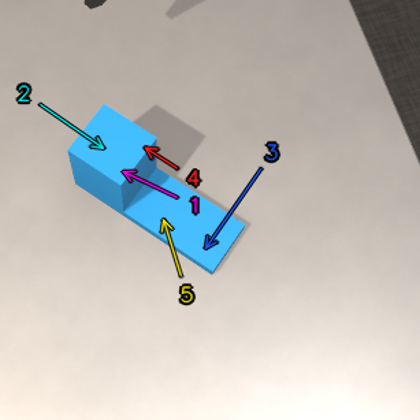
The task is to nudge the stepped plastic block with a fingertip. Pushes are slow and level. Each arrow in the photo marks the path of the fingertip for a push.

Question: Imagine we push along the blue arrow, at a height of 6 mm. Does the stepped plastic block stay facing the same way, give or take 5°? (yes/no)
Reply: no
